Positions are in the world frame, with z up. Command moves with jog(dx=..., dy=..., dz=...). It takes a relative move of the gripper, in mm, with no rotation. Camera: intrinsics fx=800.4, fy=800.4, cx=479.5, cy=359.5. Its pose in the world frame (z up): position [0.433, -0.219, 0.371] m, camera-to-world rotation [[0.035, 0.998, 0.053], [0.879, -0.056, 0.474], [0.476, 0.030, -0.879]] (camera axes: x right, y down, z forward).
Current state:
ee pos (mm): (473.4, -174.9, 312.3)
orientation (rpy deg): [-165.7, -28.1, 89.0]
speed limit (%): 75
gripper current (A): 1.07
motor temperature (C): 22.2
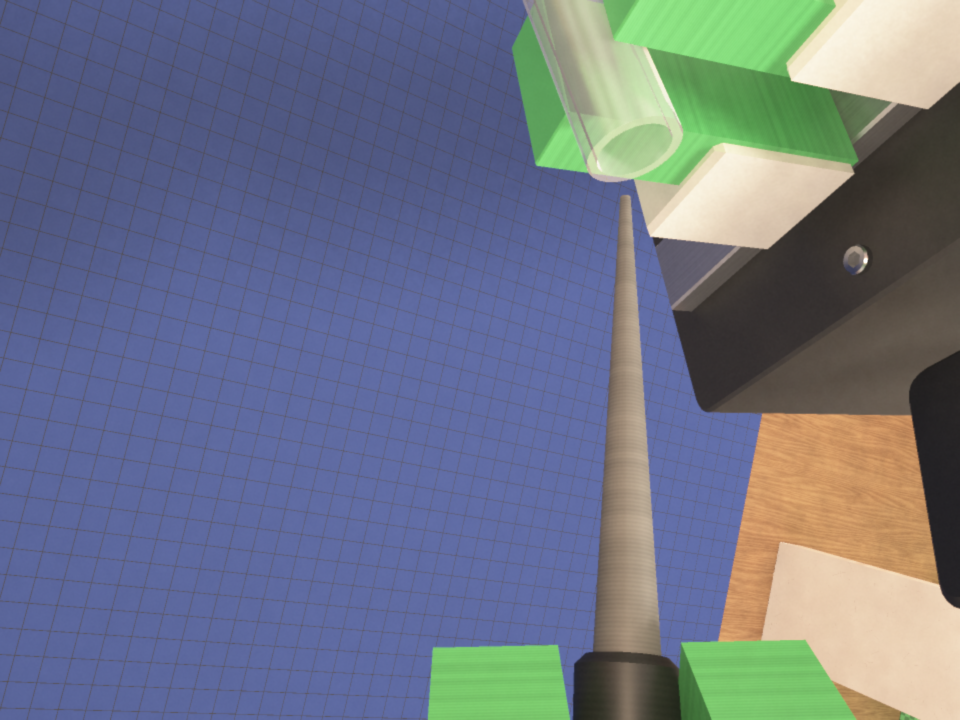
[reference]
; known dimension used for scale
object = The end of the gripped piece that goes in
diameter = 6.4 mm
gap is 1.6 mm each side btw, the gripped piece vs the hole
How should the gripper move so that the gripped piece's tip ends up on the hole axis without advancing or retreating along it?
jog(dx=-1.7, dy=0.8, dz=3.1)

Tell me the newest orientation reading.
[-165.7, -28.1, 89.0]
